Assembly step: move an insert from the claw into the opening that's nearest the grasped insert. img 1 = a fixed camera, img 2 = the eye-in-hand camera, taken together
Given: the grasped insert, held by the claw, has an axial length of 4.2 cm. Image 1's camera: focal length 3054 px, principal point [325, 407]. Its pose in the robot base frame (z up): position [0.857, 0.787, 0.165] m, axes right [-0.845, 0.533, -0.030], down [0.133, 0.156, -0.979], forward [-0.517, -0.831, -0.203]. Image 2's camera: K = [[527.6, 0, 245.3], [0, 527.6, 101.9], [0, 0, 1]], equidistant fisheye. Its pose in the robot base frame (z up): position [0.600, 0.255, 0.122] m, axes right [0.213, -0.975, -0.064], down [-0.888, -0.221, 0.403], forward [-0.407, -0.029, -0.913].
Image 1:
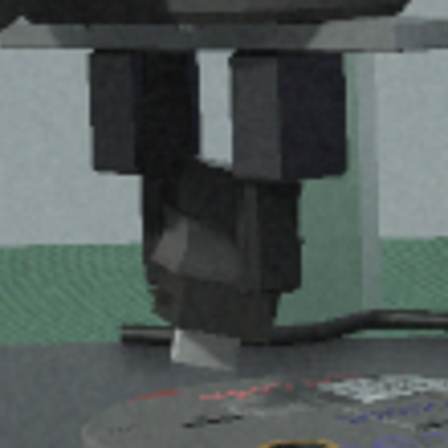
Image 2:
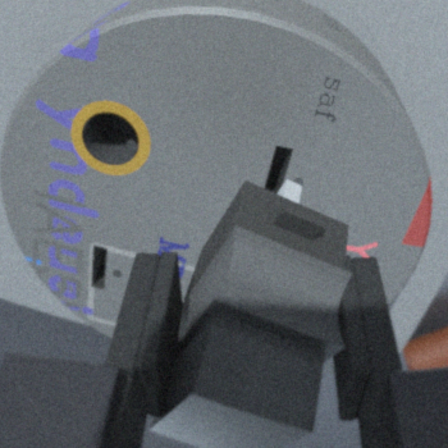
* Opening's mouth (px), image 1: [213, 421]
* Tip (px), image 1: [201, 365]
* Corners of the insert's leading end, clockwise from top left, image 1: [171, 359], [228, 368], [232, 371], [175, 361]
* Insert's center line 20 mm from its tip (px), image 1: [222, 272]
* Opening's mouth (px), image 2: [275, 177]
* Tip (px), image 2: [278, 204]
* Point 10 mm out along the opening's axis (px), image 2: [275, 206]
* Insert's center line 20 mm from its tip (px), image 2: [256, 298]
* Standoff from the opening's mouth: 12.3 mm
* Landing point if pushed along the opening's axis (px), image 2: [279, 168]
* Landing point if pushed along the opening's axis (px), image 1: [204, 422]
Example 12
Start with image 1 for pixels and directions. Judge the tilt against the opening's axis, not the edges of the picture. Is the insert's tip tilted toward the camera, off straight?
Yes.
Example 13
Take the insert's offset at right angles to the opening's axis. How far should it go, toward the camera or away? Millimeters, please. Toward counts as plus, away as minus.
-1.0 mm
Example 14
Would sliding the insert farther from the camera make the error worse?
No
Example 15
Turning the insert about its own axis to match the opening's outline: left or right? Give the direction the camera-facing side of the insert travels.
Right
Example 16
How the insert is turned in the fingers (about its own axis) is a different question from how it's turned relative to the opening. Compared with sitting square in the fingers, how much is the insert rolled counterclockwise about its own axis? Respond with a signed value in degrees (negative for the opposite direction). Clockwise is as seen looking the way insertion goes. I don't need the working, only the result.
-23
